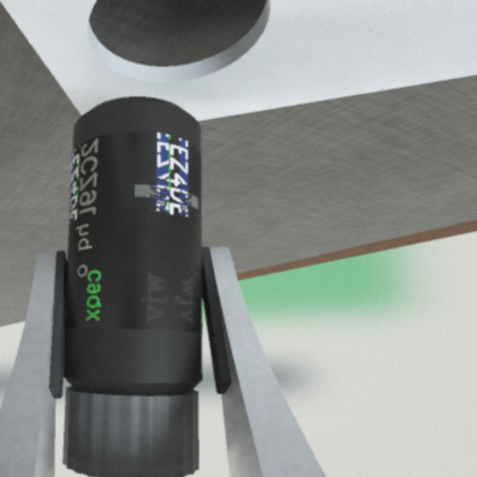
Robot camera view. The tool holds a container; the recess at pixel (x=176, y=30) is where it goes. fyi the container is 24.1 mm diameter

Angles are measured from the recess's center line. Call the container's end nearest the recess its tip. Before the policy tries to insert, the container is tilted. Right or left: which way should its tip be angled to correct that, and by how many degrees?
Left, 3 degrees
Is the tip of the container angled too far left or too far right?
Too far right
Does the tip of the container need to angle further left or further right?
Further left
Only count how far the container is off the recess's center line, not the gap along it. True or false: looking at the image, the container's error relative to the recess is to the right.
False
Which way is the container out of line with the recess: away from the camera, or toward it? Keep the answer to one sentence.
It is out of line away from the camera.
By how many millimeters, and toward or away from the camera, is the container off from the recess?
13 mm away from the camera.
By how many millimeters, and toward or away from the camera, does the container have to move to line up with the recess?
13 mm toward the camera.
